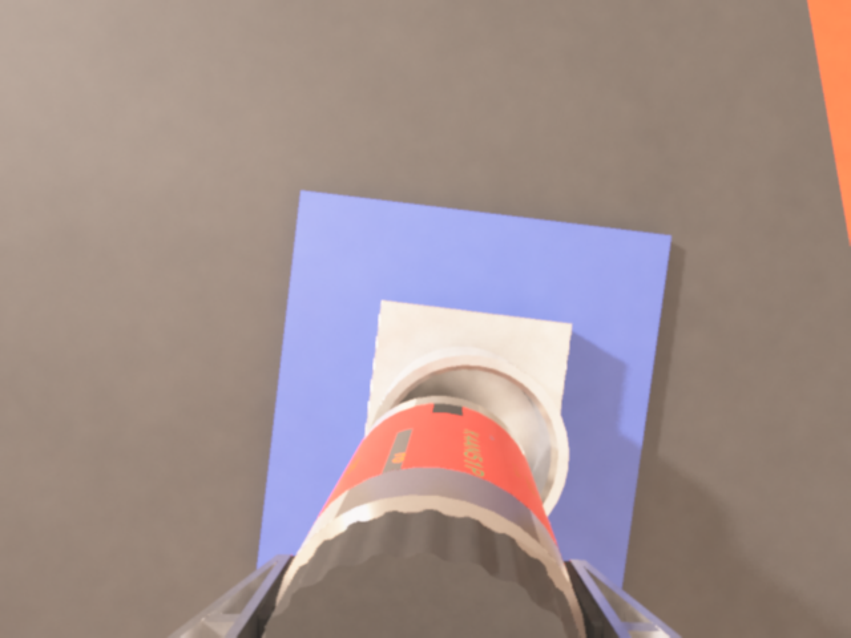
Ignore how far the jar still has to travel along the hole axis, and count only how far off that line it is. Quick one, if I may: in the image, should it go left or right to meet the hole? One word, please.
right
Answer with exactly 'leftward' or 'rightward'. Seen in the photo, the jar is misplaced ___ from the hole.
leftward
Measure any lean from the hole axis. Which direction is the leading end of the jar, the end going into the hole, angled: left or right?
right
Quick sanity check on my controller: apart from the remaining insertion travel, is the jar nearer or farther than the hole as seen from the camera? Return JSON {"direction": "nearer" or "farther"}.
{"direction": "farther"}
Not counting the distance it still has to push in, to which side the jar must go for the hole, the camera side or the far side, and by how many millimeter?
To the camera side, 3 mm.
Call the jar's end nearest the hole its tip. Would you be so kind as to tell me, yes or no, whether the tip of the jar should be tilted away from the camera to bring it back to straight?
Yes
